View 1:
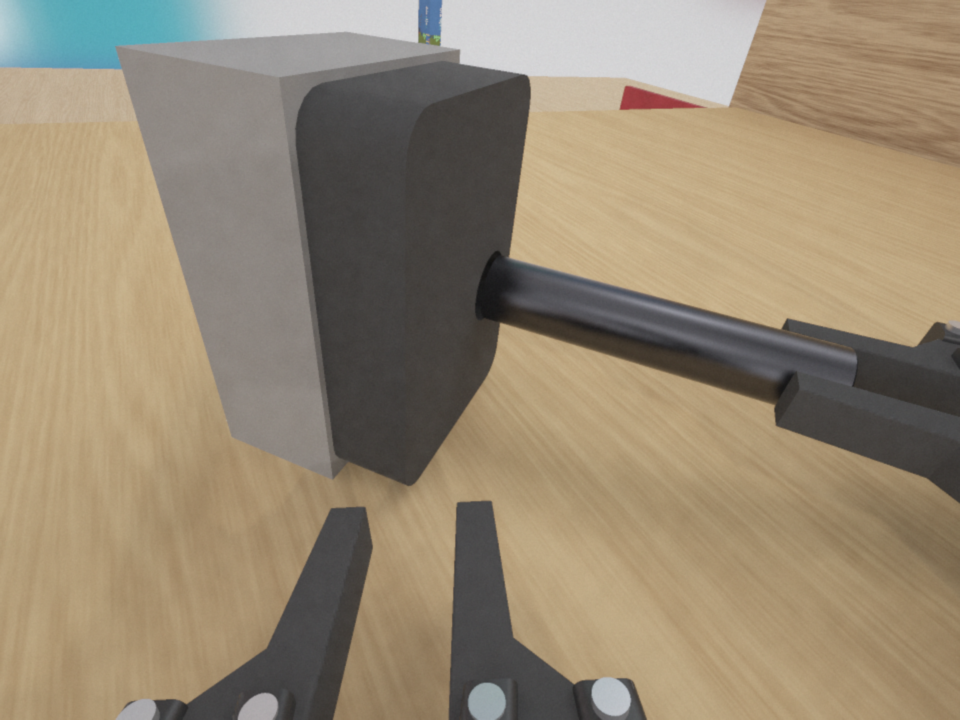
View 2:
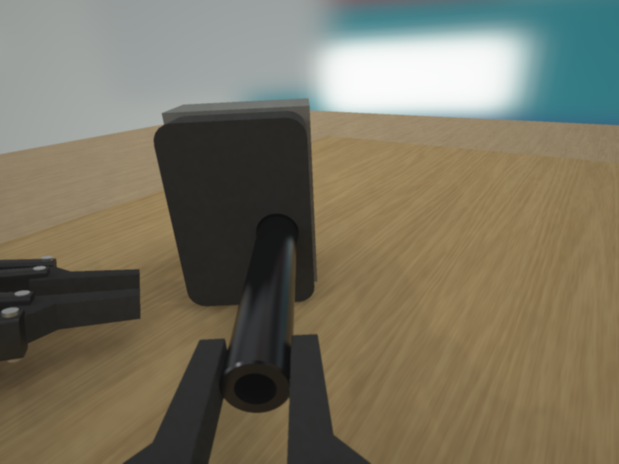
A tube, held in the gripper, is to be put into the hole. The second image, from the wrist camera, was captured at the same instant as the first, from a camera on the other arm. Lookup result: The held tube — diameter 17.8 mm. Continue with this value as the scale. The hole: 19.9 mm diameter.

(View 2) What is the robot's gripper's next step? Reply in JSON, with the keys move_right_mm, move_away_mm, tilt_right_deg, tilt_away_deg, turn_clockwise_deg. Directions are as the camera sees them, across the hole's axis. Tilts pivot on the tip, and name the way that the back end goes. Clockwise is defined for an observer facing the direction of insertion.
{"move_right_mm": 0.0, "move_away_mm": 0.0, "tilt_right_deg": 0, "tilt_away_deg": 0, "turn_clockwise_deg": 0}
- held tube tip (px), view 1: (493, 287)
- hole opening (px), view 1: (489, 286)
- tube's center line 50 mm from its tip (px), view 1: (677, 339)
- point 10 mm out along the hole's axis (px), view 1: (523, 295)
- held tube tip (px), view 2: (277, 234)
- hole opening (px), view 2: (277, 233)
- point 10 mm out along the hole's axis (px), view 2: (276, 243)
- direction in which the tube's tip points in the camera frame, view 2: [-0.02, -0.43, 0.90]
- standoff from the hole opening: 1.2 mm
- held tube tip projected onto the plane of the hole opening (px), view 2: (277, 233)
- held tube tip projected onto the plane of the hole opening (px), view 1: (489, 286)
